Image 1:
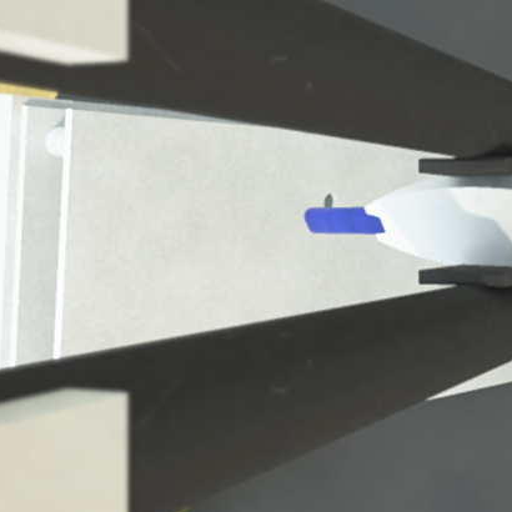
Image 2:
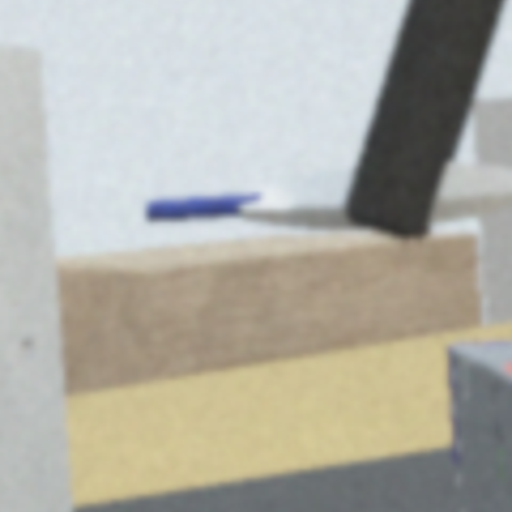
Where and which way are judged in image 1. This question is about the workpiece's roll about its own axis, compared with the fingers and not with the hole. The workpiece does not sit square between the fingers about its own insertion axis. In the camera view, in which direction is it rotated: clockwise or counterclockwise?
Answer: Counterclockwise
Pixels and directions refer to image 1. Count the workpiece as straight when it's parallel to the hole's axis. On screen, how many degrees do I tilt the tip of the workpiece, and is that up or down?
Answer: 6°, up
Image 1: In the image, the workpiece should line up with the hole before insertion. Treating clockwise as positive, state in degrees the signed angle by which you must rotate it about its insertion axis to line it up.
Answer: +28°
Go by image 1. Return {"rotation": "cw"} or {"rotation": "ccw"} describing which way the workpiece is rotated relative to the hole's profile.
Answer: {"rotation": "ccw"}
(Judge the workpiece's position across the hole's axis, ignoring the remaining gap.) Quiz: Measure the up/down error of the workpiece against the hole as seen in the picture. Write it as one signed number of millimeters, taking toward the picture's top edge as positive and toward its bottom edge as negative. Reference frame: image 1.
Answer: -3 mm
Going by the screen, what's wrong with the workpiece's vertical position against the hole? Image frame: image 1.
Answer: It's low
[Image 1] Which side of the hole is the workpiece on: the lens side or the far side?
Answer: the lens side
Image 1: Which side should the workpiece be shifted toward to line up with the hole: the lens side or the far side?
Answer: the far side
